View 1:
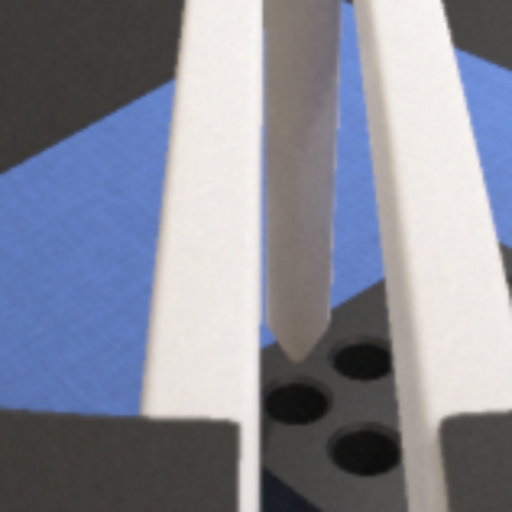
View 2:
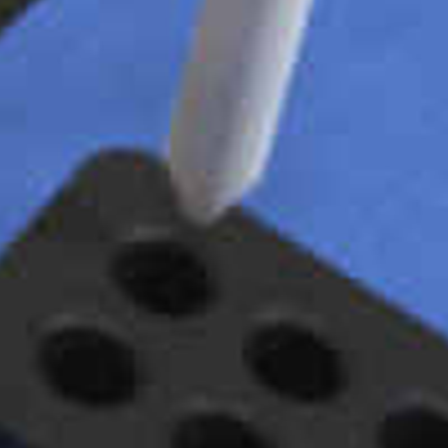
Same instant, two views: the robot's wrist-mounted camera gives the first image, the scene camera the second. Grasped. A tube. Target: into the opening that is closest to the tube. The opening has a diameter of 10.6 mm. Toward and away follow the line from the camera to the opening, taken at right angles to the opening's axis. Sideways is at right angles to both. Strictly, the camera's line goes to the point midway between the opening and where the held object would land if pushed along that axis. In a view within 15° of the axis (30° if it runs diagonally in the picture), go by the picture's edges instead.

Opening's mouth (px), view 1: [296, 399]
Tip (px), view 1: [297, 356]
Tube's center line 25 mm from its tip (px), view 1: [299, 245]
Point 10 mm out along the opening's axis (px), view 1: [296, 356]
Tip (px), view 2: [198, 215]
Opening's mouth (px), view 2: [165, 271]
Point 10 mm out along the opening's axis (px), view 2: [191, 209]
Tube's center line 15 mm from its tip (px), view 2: [223, 120]
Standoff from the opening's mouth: 9 mm
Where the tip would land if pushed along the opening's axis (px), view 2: [174, 271]
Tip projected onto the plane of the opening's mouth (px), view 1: [296, 395]
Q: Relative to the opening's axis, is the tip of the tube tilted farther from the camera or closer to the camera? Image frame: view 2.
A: Farther
